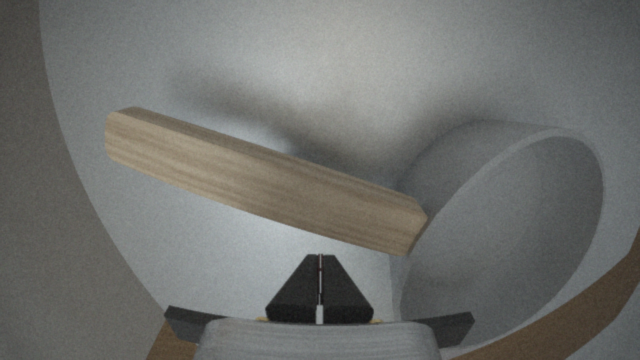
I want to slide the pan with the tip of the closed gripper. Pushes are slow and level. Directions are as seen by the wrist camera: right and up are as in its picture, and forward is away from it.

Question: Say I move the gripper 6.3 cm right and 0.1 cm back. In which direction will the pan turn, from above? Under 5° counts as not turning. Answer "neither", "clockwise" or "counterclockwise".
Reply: neither

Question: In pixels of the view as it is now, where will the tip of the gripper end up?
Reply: [444, 253]

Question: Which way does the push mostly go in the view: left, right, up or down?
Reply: right

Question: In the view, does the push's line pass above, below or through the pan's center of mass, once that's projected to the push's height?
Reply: Through it

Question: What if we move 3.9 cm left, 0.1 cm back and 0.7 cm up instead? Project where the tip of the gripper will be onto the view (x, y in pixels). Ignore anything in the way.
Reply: [239, 243]

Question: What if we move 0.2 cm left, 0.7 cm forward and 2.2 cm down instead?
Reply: [317, 294]
